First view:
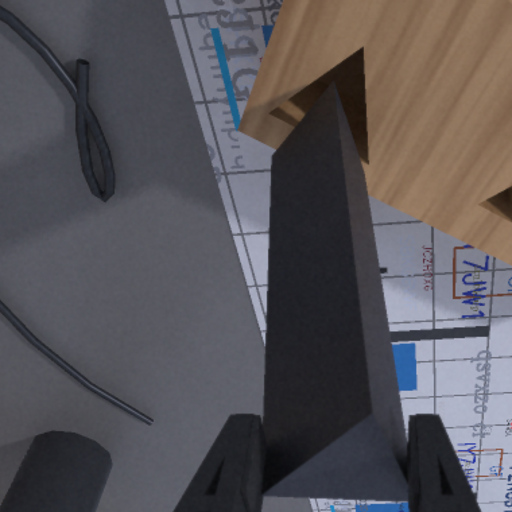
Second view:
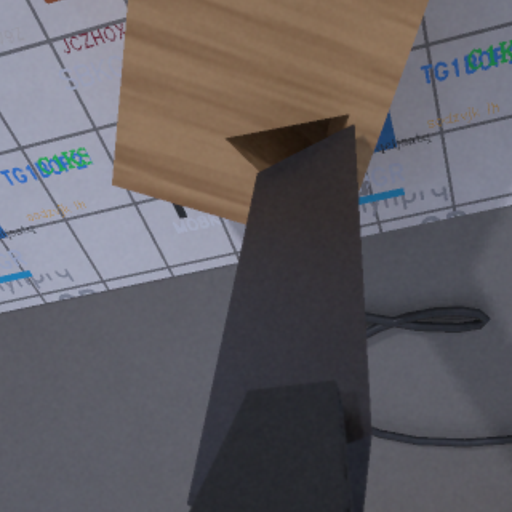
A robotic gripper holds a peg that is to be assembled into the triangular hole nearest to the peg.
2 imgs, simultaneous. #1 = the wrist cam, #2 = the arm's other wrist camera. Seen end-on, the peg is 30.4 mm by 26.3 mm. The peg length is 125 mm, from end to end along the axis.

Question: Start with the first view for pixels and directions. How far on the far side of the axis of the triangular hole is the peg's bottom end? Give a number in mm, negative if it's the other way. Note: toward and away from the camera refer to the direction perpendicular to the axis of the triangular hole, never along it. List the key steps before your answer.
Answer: The first view: tip at [323, 138], triangular hole at [333, 111]
The second view: tip at [320, 177], triangular hole at [296, 161]
Let g be the gap along the axis, d the offset away from the first view's camera, and s the offset to the right in the first view
s ≈ -2.0 mm
In the first view it looks 8.1 mm out along the axis: 0.37 g + 0.93 d + 0.01 s = 8.1
In the second view it looks 2.9 mm out along the axis: 0.46 g - 0.15 d - 0.88 s = 2.9
Solving: g = 4.7 mm, d = 6.9 mm
Answer: +6.9
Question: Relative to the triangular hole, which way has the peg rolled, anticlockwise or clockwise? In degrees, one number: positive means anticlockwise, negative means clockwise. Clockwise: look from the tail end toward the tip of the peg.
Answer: +15
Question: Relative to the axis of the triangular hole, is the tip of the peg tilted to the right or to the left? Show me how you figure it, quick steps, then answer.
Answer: Tip at [323, 138]
50 mm back along its center line: [330, 231]
If it were straight, that would be at [311, 223]
The difference has a component of 20.2 px to the right
At about 3.91 px/mm, that's 20.2 / 3.91 = 5.2 mm
Its tail end leans asin(5.2 / 50) = 6° that way, so its tip points to the left
Answer: Left
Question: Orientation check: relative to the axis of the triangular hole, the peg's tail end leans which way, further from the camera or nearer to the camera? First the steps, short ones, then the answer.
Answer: If it were straight, the peg would be seen about 24° from end-on
It's seen about 26° from end-on
Its tail end leans 26 - 24 = 2° further from the camera, so its tip points nearer to the camera
Answer: Further
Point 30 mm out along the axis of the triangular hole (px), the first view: [328, 155]
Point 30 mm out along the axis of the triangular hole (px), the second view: [288, 218]
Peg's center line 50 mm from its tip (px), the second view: [316, 264]
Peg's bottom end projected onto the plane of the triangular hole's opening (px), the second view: [320, 168]
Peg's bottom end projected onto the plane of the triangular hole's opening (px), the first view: [324, 131]
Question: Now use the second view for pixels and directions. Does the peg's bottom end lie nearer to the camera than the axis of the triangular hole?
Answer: No
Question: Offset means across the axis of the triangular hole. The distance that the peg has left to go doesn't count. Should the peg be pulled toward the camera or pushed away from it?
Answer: pulled
